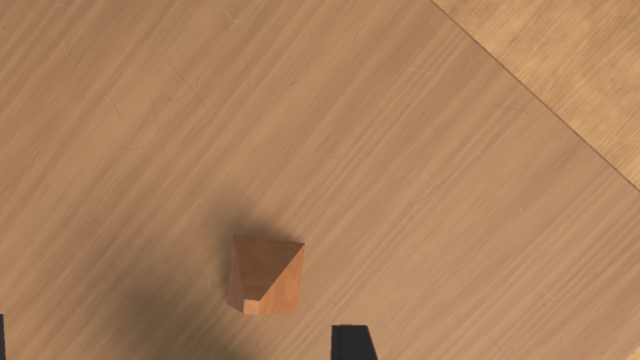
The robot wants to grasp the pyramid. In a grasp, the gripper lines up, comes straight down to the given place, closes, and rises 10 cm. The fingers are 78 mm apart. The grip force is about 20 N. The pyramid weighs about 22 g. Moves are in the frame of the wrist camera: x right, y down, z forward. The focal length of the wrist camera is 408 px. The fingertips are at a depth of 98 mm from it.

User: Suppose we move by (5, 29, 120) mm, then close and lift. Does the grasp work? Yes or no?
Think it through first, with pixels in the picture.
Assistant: Open fingertips: (188, 313) and (334, 318)
Their height above the table: 31 mm
Way in: clear.
The fingers overlap it by 17 mm from their tips.
Width at the pads: 20 mm
Once gripped, the pads press on it about 20° from head-on.
Weight: about 22 g
Center of mass: (261, 282), 6 mm horizontally from the middle of where it's gripped
The pads can hold that.
Answer: Yes
